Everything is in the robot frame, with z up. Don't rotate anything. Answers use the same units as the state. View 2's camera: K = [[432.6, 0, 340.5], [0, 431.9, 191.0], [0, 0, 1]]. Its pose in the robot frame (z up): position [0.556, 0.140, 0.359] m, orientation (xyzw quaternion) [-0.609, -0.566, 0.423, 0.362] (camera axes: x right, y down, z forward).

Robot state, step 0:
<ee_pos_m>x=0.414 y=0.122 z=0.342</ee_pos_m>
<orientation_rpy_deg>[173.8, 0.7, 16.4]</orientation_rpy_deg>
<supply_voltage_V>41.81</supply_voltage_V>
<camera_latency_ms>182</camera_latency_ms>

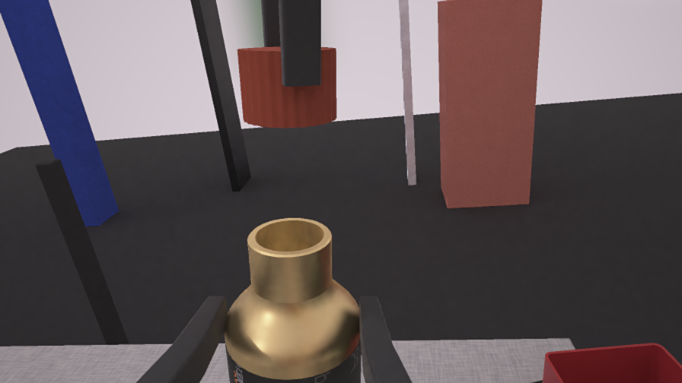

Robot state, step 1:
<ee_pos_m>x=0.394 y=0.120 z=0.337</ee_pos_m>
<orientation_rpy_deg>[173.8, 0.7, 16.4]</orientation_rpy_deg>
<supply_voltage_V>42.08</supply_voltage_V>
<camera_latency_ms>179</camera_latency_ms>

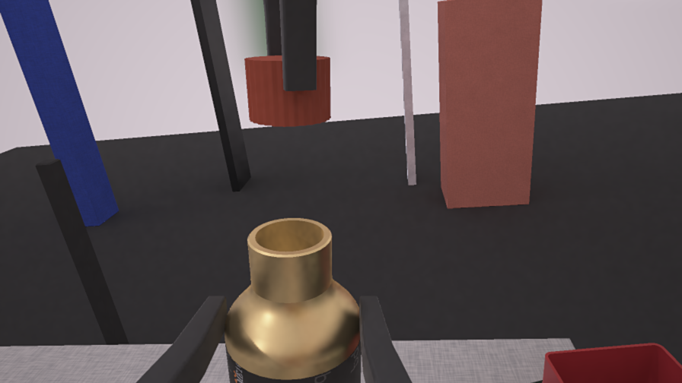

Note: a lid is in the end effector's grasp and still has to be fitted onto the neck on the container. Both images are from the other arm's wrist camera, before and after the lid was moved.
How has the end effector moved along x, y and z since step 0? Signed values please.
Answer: x=-0.020 y=-0.002 z=-0.005
